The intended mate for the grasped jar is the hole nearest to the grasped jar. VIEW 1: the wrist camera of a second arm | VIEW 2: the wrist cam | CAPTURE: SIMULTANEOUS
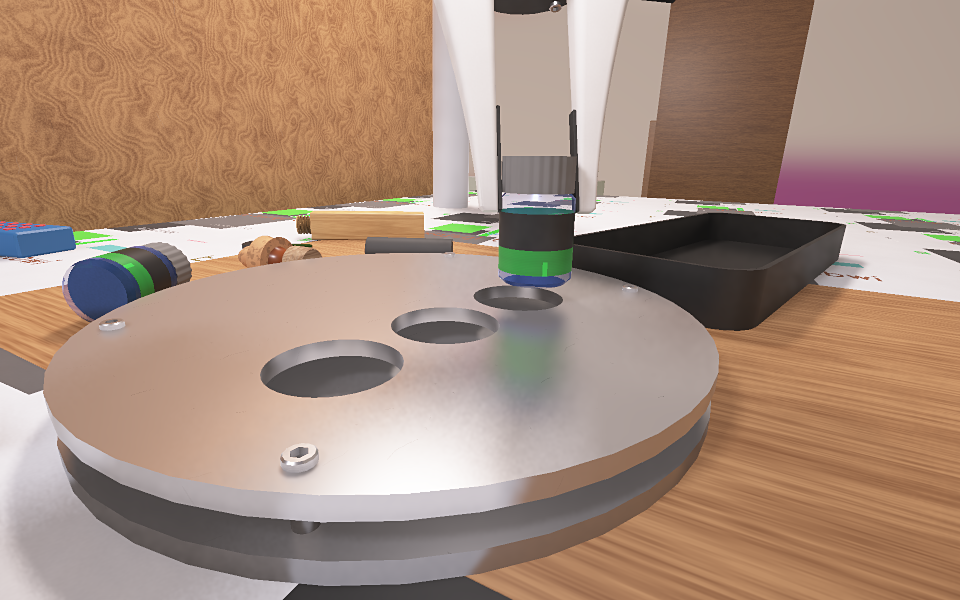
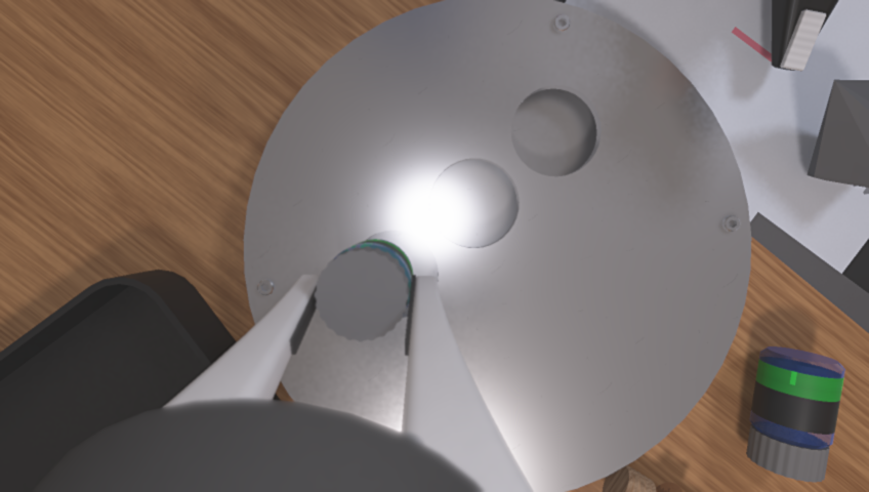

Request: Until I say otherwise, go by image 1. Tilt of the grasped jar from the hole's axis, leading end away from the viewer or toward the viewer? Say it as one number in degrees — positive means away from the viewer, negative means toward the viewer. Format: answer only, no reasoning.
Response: 0
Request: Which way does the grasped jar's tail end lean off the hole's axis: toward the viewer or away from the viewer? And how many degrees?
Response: 0°
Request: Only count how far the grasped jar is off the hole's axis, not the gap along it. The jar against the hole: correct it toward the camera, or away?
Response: toward the camera
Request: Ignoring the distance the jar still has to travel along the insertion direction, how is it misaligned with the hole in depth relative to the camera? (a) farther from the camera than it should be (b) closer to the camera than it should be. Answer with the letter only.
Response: a
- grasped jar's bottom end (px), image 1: (534, 280)
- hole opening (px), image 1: (517, 296)
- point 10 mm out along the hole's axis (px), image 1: (519, 270)
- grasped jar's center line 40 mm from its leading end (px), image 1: (538, 168)
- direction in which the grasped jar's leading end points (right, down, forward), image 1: [-0.01, 0.96, 0.28]
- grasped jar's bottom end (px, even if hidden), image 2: (376, 275)
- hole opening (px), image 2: (393, 274)
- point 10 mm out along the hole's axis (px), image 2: (391, 277)
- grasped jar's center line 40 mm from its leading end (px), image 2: (363, 293)
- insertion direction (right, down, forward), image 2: [-0.01, -0.06, 1.00]
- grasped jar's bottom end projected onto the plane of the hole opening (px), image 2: (378, 273)
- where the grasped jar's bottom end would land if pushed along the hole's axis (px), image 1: (533, 296)
